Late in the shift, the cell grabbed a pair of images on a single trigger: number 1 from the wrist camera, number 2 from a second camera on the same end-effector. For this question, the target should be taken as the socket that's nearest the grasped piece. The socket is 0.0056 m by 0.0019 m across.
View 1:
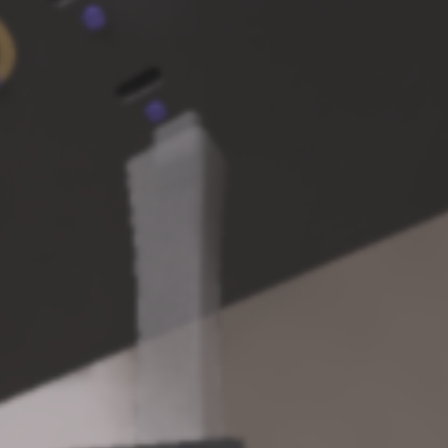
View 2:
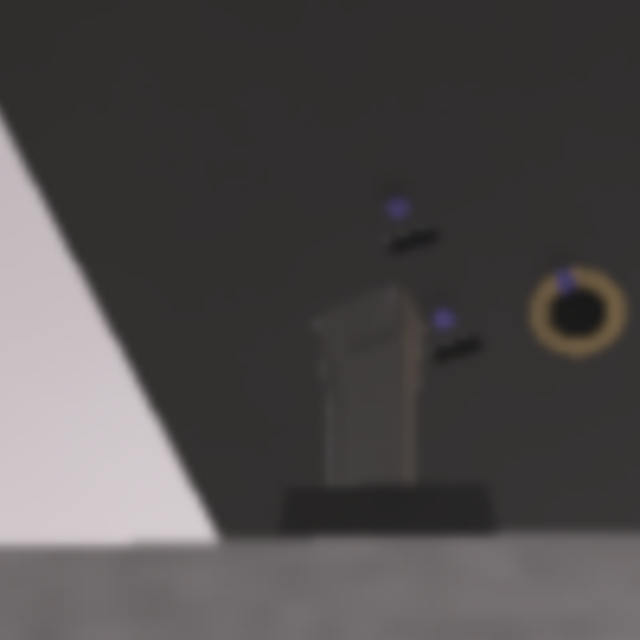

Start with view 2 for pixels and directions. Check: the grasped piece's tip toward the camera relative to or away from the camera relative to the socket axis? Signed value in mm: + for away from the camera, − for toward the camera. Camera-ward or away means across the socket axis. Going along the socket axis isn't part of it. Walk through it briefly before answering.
View 2: leading end at (370, 294), socket at (412, 241)
View 1: leading end at (176, 125), socket at (139, 84)
Let g be the gap along the axis, d the offset away from view 2's camera, and s the offset to the right in view 2
s ≈ -3.3 mm
In view 2 it looks 5.7 mm out along the axis: 0.42 g + 0.91 d + 0.02 s = 5.7
In view 1 it looks 4.2 mm out along the axis: 0.6 g - 0.79 d - 0.06 s = 4.2
Solving: g = 9.3 mm, d = 2.0 mm
Answer: 2.0
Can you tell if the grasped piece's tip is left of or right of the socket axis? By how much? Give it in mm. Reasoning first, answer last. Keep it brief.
Leading end at (370, 294), socket at (412, 241)
Gap along the axis ≈ 9.4 mm
Pushed straight in, it lands at (377, 254)
Its miss has a component of 32.1 px left
Scale that way ≈ 9.72 px/mm
Offset = 32.1 / 9.72 = 3.3 mm
Answer: 3.3 mm left
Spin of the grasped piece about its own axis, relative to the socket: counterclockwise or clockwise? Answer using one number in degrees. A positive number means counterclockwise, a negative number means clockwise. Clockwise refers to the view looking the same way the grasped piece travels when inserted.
3
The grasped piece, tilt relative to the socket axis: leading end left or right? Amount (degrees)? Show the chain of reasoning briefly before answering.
Leading end at (370, 294)
30 mm back along its center line: (372, 467)
If it were straight, that would be at (343, 456)
The difference has a component of 30.5 px right
At about 12.14 px/mm, that's 30.5 / 12.14 = 2.5 mm
Its back end leans asin(2.5 / 30) = 5° that way, so its leading end points left
Answer: 5° left
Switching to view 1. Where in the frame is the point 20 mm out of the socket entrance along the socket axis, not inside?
(153, 216)
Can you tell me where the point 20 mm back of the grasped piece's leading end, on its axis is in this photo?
(178, 266)
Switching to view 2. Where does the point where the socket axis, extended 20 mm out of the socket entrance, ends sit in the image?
(400, 331)
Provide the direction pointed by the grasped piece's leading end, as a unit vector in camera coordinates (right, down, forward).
[-0.01, -0.52, 0.85]
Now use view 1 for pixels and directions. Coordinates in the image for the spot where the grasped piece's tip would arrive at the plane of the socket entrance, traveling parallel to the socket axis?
(169, 66)
